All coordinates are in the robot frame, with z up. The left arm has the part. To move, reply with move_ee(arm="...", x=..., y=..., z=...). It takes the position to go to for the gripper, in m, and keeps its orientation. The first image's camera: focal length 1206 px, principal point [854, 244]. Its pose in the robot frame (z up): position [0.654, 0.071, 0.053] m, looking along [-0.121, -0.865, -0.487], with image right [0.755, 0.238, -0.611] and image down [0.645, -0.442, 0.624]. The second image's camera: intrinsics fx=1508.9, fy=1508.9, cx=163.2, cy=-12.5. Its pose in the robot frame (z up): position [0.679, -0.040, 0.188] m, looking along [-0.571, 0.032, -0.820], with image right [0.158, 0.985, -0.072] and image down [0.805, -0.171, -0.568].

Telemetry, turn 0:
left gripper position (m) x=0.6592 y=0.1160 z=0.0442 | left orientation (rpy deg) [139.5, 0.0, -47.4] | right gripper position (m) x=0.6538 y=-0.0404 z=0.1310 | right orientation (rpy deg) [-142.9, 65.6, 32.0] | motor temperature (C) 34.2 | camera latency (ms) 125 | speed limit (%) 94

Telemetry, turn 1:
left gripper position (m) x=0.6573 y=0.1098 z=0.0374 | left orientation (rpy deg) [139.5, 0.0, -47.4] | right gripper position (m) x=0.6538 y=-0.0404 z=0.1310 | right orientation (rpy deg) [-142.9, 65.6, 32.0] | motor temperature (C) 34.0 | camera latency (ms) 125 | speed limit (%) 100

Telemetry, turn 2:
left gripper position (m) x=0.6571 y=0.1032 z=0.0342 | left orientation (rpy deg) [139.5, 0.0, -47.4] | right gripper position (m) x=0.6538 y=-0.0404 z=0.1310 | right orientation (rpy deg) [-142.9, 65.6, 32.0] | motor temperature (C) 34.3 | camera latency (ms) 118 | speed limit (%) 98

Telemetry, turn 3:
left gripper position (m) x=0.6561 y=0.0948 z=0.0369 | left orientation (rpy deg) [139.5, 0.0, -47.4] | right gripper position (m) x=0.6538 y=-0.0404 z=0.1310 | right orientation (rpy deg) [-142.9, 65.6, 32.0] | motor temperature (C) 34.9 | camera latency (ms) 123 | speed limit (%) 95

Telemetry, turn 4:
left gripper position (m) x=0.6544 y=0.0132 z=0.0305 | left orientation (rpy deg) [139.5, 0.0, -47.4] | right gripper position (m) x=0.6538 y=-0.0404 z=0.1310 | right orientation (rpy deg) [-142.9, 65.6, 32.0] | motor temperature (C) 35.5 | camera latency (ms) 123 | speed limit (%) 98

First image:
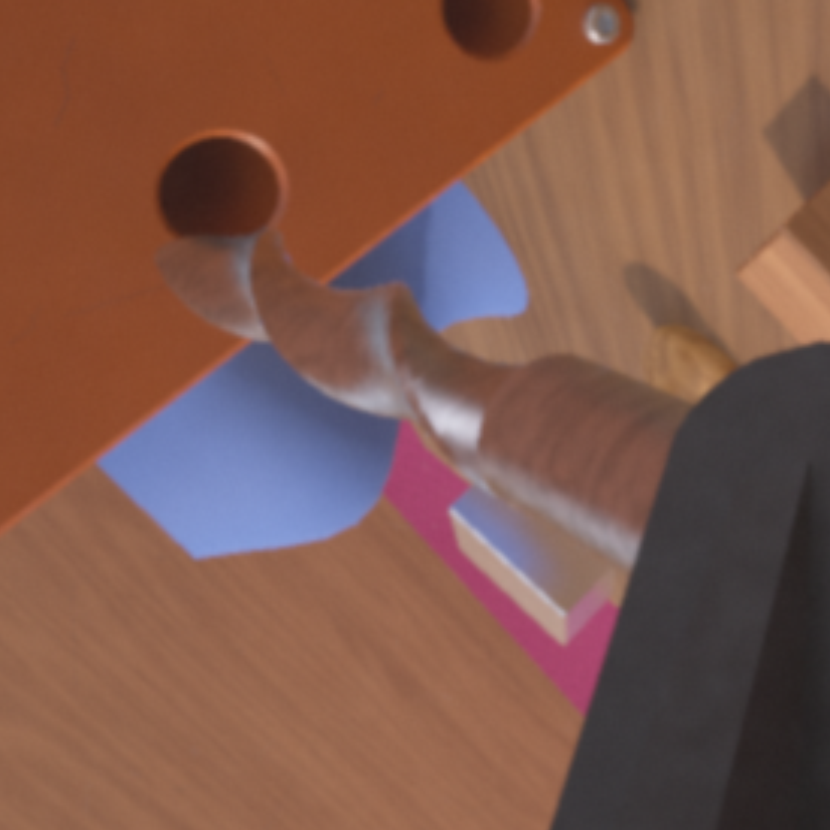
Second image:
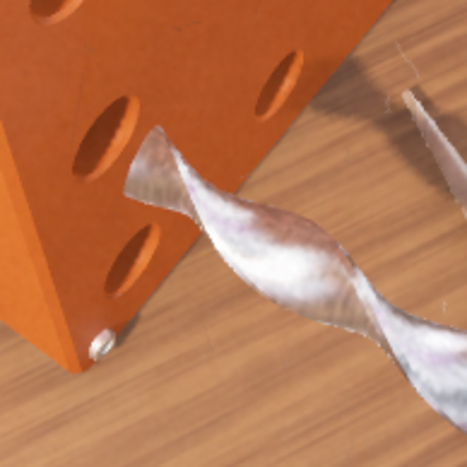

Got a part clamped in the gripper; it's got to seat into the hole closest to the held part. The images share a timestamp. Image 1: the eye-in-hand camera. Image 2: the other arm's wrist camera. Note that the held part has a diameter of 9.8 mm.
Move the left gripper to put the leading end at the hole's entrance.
move_ee(arm="left", x=0.6476, y=0.0095, z=0.0246)
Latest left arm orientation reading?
[139.5, 0.0, -47.4]
